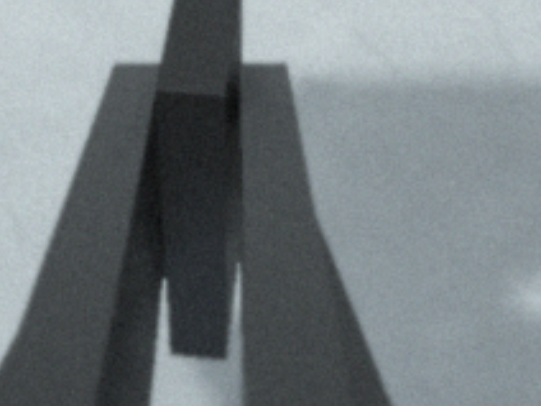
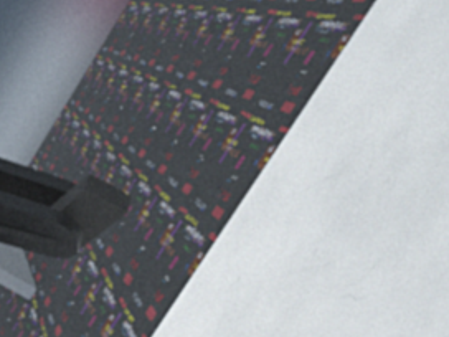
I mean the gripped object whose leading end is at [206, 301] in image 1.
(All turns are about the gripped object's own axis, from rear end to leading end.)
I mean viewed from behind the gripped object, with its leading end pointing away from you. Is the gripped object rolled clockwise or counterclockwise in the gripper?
clockwise
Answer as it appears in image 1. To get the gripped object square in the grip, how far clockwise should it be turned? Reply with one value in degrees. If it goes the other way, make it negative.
-6
